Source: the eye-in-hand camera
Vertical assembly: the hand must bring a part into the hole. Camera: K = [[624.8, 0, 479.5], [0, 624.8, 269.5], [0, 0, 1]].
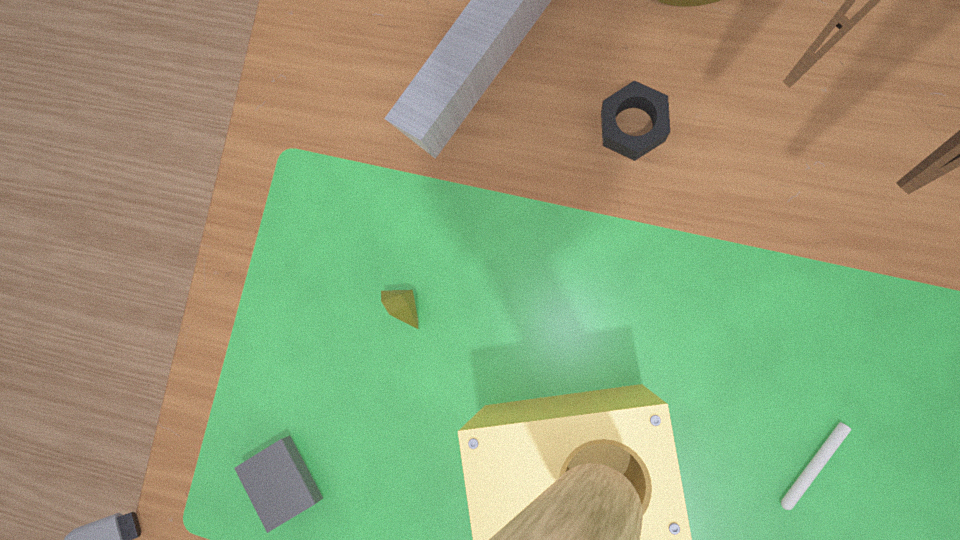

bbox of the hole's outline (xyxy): [563, 444, 646, 527]
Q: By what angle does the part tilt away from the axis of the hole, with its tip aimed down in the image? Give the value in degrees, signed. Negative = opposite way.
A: +5
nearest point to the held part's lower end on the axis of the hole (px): [611, 513]
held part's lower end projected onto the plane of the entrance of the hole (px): [590, 484]
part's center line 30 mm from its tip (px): [583, 532]
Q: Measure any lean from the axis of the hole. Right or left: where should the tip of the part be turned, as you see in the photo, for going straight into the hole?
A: left
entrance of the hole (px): [604, 485]
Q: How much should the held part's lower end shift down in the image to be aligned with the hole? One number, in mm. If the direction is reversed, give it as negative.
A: 0
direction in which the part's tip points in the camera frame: [0.28, 0.18, 0.94]
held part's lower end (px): [594, 511]
